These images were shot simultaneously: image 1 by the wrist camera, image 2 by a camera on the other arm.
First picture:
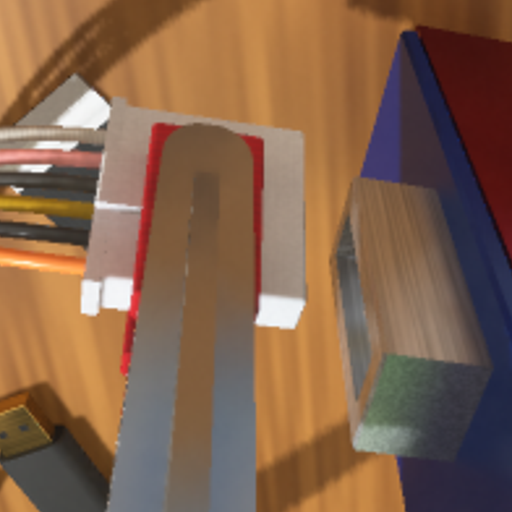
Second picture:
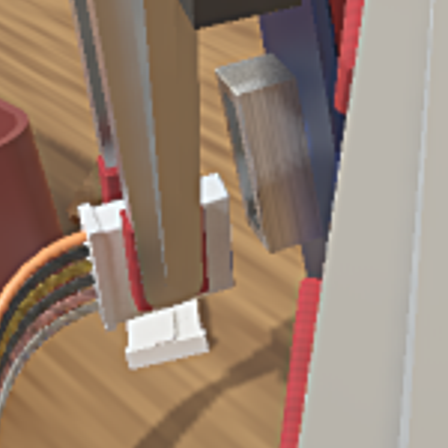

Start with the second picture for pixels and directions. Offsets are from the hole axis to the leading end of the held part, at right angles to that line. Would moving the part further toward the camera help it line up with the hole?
Yes
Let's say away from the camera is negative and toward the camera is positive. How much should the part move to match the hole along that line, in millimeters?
+7.3 mm
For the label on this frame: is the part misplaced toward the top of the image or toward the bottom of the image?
Bottom
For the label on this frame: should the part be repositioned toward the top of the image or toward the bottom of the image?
Top
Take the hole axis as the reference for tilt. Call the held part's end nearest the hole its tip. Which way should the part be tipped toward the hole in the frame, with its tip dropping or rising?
rising
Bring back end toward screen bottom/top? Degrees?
Toward screen bottom, 2°
